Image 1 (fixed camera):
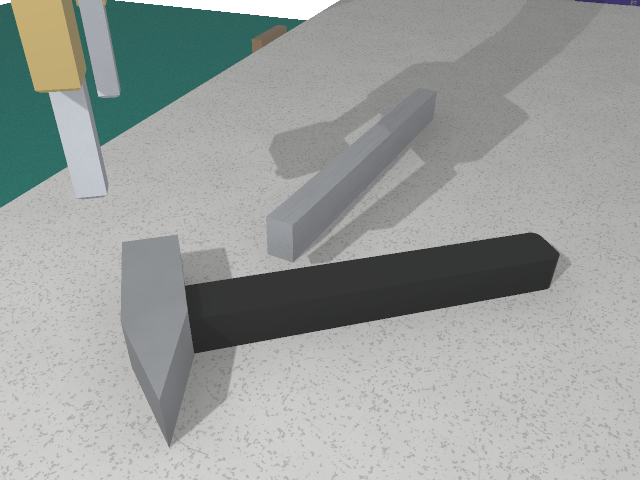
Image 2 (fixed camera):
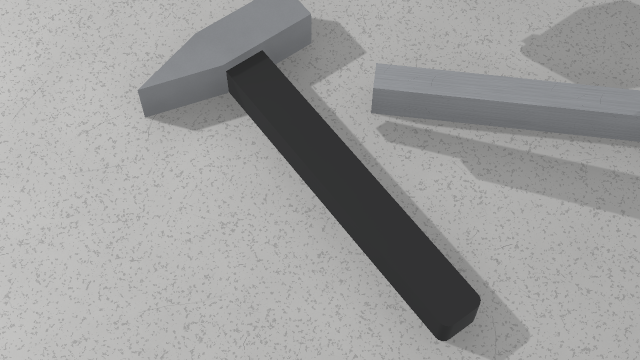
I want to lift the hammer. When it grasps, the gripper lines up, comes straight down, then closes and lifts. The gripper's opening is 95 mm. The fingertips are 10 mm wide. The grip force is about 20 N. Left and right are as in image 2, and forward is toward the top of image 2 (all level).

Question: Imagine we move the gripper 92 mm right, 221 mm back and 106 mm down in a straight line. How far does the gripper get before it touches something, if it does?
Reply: About 217 mm
